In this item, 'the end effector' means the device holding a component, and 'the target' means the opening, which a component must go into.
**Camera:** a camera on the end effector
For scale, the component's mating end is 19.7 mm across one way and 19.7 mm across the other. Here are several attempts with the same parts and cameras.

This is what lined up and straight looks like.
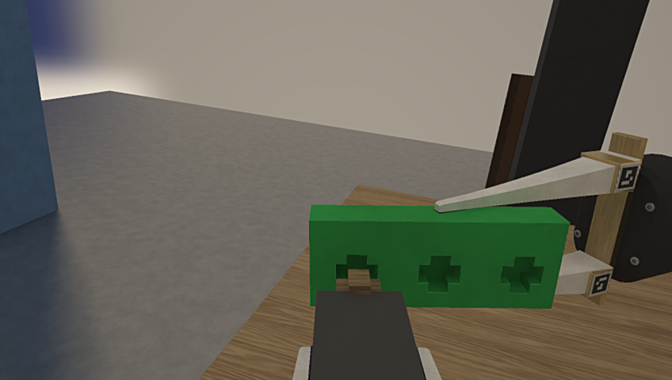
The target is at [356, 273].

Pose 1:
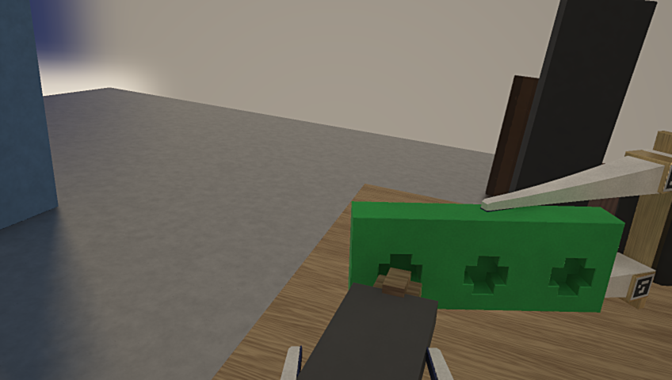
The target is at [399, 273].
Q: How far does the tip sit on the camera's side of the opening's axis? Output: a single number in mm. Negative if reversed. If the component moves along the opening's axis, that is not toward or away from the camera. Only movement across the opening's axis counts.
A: -2.4

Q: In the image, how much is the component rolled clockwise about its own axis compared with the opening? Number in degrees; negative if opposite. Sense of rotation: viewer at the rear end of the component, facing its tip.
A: -1

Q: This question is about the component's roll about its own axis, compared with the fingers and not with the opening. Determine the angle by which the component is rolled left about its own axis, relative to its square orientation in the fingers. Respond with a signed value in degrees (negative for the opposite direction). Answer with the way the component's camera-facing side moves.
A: 1

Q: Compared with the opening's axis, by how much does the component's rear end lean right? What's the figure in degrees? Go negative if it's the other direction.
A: -21

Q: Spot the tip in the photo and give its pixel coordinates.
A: [399, 287]

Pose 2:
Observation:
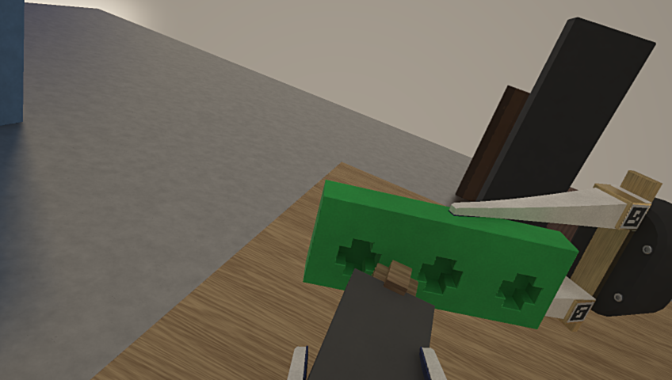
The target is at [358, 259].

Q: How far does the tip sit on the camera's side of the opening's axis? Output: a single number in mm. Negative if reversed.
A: -5.7

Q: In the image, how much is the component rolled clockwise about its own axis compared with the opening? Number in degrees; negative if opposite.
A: 6

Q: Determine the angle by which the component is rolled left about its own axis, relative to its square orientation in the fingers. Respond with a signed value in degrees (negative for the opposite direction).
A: -18

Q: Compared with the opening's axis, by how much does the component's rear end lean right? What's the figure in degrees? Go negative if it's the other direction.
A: -16

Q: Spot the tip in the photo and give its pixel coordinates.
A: [394, 278]

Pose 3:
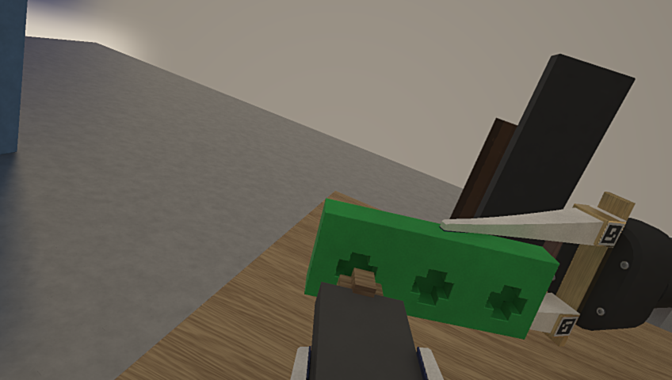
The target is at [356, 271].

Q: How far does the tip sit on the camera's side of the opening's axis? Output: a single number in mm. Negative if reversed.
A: 3.4

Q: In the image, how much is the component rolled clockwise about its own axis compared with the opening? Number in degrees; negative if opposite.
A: 2

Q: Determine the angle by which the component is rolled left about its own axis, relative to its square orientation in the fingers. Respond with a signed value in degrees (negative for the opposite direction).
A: -15

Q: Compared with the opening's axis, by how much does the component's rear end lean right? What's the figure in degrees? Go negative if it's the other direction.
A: 0

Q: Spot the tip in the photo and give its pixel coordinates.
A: [357, 287]

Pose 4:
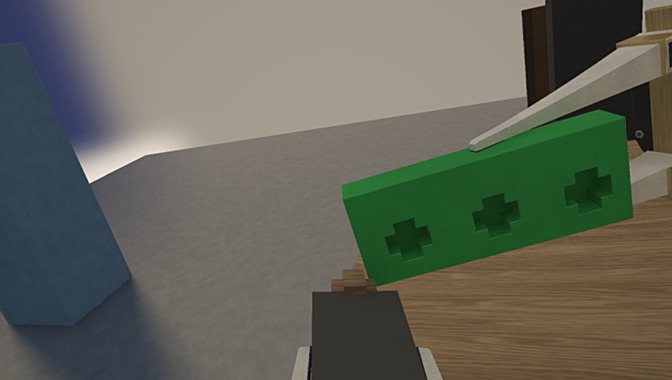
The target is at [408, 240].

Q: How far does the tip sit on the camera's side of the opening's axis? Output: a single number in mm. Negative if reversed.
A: -15.7

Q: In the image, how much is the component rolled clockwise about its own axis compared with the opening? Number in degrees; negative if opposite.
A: 18

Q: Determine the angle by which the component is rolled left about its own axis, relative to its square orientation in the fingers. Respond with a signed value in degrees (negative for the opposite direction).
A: 0

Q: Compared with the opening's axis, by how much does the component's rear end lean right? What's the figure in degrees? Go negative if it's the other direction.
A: 3

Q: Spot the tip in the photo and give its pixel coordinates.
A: [352, 287]

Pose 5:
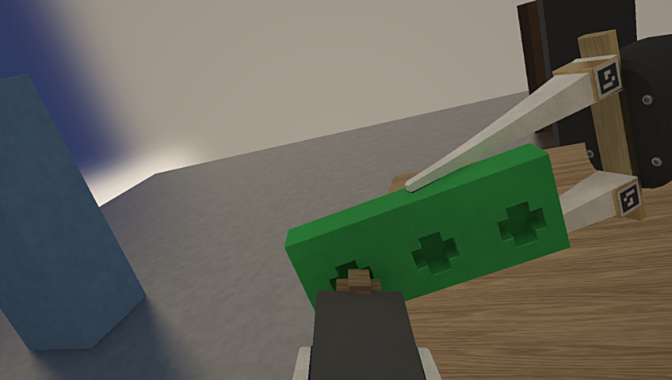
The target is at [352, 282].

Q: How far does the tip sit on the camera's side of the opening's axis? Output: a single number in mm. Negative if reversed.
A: -0.5

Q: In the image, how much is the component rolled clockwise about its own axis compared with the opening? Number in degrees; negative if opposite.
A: 22

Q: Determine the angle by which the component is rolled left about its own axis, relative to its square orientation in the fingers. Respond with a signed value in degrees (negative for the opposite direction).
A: 0

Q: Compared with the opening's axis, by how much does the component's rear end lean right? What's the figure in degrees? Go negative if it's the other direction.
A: 0

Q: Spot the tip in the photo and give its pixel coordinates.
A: [357, 287]

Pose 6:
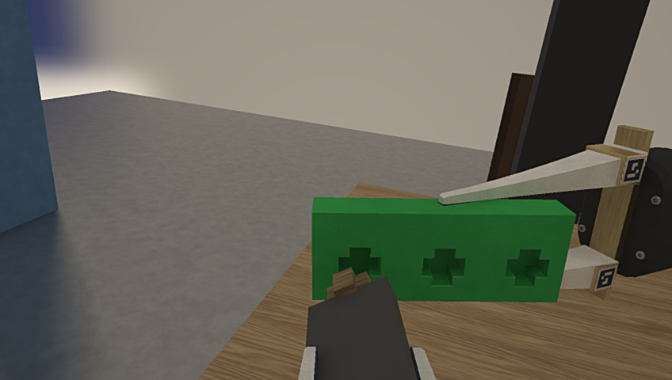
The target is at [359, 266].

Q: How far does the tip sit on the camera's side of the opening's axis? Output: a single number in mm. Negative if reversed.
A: -3.9

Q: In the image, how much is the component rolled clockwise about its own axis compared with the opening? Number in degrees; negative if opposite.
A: -25

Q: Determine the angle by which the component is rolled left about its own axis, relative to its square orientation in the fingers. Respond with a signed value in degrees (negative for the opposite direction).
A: 25

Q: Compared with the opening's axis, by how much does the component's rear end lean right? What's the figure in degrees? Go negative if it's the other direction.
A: 1

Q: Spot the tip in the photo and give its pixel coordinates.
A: [350, 286]

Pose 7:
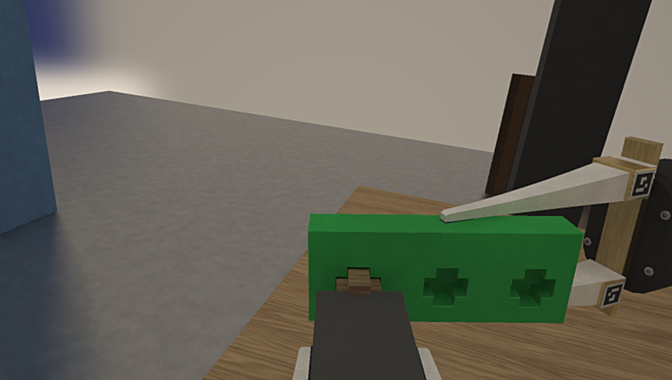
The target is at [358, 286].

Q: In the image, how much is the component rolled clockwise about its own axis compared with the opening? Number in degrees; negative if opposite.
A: 0

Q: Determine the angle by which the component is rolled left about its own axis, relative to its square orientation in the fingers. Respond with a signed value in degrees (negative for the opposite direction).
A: 0

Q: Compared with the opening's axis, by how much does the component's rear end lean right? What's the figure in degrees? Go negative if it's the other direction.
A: 0

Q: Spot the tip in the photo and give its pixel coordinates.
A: [357, 287]
